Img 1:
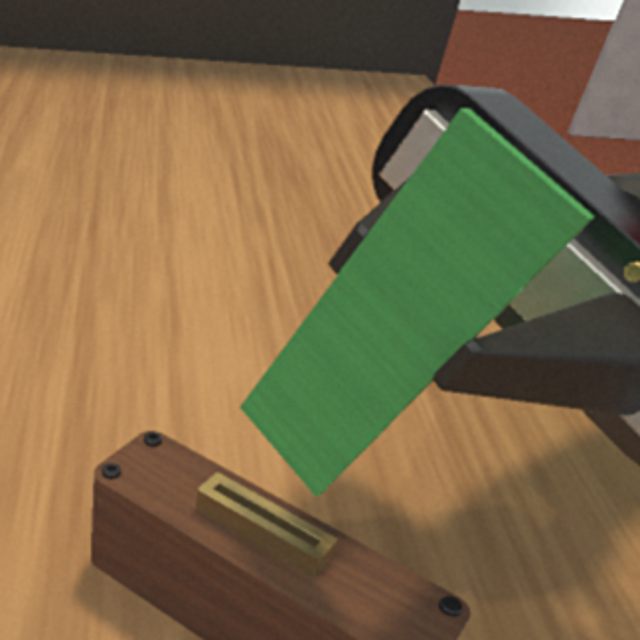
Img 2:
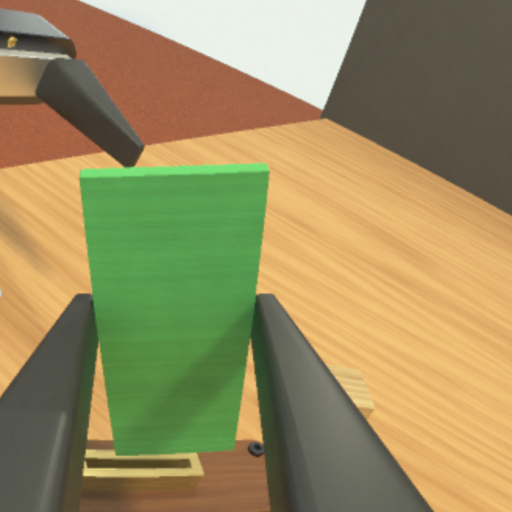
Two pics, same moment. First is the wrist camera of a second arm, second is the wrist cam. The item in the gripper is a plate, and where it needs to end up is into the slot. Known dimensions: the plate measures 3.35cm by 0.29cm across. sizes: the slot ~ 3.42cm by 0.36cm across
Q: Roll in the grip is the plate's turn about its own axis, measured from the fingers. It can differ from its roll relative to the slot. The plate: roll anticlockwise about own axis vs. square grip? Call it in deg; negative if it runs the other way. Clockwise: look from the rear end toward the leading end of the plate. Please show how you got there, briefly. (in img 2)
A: Across its leading end, its midline runs from (115, 452) to (233, 446)
Square in the fingers, that would run from (115, 449) to (233, 449)
So it's rolled about 4° anticlockwise
Answer: 4
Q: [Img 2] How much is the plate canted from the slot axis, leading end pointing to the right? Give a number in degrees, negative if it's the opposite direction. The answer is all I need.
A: 14
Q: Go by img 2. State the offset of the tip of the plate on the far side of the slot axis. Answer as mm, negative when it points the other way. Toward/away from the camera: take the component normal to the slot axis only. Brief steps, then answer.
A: Img 2: leading end at (174, 449), slot at (140, 463)
Img 1: leading end at (279, 450), slot at (265, 513)
Let g be the gap along the axis, d the offset away from img 2's camera, and s the offset to the right in img 2
s ≈ 7.4 mm
In img 2 it looks 7.7 mm out along the axis: 0.66 g + 0.75 d - 0.02 s = 7.7
In img 1 it looks 18.2 mm out along the axis: 0.73 g - 0.39 d + 0.57 s = 18.2
Solving: g = 16.8 mm, d = -4.3 mm
Answer: -4.3
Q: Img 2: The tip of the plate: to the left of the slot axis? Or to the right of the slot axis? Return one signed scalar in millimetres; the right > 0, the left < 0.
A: 7.4
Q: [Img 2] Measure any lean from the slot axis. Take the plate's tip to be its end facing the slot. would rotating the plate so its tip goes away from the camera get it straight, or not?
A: no
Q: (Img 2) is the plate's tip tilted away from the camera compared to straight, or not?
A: yes
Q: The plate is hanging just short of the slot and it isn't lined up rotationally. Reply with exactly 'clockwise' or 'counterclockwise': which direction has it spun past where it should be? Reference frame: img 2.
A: clockwise
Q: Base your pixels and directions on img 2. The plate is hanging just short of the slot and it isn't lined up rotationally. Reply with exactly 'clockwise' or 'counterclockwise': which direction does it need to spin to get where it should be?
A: counterclockwise
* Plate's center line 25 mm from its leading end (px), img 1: (329, 391)
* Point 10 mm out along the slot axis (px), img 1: (272, 488)
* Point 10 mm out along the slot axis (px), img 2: (149, 444)
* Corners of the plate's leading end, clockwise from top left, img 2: (115, 447), (232, 441), (233, 450), (115, 456)
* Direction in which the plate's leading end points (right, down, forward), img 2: [0.00, 0.85, 0.53]
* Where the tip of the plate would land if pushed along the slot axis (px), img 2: (157, 482)
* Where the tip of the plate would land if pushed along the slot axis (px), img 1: (268, 493)
